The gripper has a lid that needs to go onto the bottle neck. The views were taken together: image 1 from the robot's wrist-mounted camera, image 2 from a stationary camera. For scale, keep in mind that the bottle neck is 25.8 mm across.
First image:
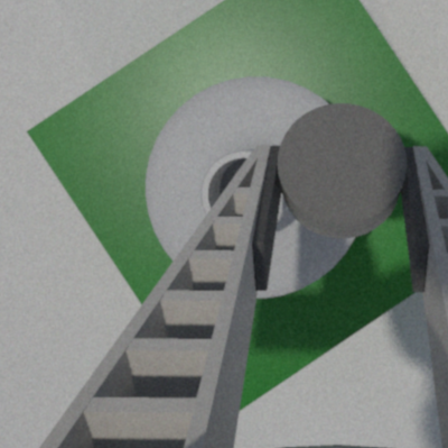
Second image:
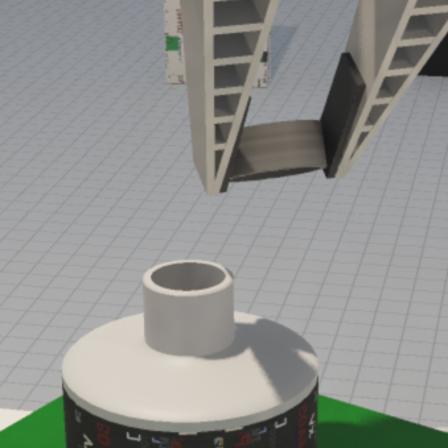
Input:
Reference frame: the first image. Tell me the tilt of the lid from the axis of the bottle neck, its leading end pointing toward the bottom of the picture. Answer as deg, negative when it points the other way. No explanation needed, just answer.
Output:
24.0
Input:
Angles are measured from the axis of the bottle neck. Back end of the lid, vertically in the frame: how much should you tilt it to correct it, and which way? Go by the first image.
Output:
24.0°, down
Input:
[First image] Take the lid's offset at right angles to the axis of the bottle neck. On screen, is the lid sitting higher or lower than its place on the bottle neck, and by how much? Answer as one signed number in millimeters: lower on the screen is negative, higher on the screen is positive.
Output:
+6 mm
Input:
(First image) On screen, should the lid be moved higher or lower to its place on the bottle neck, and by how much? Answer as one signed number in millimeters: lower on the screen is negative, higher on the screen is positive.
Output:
-6 mm
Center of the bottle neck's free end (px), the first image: [244, 194]
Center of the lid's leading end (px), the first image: [340, 180]
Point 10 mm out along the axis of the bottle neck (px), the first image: [238, 197]
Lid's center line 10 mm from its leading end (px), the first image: [341, 165]
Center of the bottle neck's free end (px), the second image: [188, 276]
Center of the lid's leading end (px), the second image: [273, 174]
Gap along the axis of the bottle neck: 2.5 cm
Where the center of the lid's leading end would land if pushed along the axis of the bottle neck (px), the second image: [273, 255]
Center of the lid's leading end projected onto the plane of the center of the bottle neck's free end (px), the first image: [341, 174]
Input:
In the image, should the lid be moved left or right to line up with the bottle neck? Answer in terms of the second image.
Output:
Left
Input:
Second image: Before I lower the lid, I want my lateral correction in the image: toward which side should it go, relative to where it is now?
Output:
The left.
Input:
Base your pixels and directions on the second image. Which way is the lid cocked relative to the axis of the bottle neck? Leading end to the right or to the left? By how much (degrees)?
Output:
7.1 degrees right
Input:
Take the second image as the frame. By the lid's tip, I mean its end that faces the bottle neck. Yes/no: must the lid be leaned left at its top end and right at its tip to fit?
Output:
no
